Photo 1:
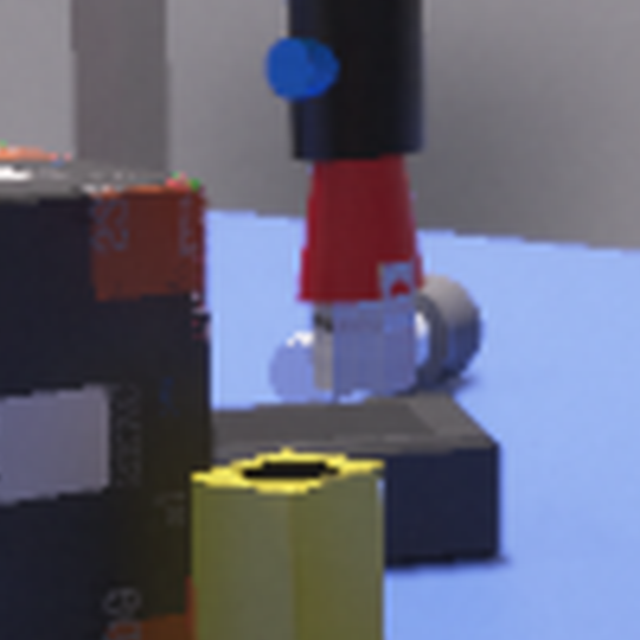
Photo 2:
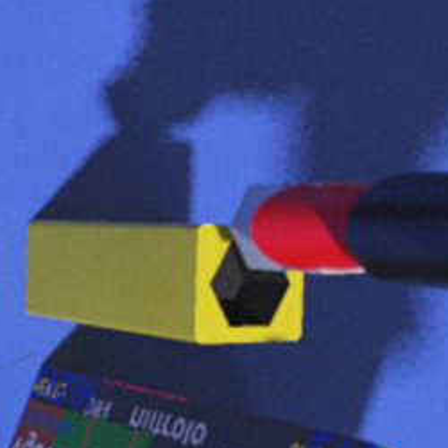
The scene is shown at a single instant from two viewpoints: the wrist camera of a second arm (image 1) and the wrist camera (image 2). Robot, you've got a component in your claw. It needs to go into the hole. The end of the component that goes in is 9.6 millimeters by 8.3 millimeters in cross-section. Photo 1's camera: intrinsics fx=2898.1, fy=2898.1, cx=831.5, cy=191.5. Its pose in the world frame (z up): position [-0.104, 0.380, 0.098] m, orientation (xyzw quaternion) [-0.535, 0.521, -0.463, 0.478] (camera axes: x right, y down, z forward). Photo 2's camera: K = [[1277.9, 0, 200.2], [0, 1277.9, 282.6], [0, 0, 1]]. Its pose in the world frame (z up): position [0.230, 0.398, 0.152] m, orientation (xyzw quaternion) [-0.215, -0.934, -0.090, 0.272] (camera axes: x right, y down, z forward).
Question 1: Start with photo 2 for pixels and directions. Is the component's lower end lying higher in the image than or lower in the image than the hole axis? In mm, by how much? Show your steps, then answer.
Tip at [266, 225], hole at [250, 283]
Gap along the axis ≈ 7.9 mm
Pushed straight in, it lands at [222, 224]
Its miss has a component of 57.2 px up in the image
Scale that way ≈ 9.44 px/mm
Offset = 57.2 / 9.44 = 6.1 mm
=> higher, 6.1 mm

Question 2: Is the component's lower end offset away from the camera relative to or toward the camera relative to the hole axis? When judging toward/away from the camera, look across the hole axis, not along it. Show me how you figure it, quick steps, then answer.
Photo 2: tip at [266, 225], hole at [250, 283]
Photo 1: tip at [364, 387], hole at [287, 471]
Let g be the gap along the axis, d the offset away from photo 2's camera, and s the offset downward in photo 2
s ≈ -6.1 mm
In photo 2 it looks 1.1 mm out along the axis: 0.58 g + 0.81 d + 0.03 s = 1.1
In photo 1 it looks 7.5 mm out along the axis: 0.98 g - 0.15 d + 0.14 s = 7.5
Solving: g = 7.9 mm, d = -4.1 mm
=> toward

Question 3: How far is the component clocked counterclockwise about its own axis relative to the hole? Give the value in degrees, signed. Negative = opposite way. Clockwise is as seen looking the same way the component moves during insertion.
2
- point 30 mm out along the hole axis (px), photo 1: [279, 153]
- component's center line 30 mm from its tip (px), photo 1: [357, 68]
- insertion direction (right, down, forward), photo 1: [0.00, 0.99, 0.11]
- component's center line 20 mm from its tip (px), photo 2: [402, 229]
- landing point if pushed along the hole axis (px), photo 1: [365, 470]
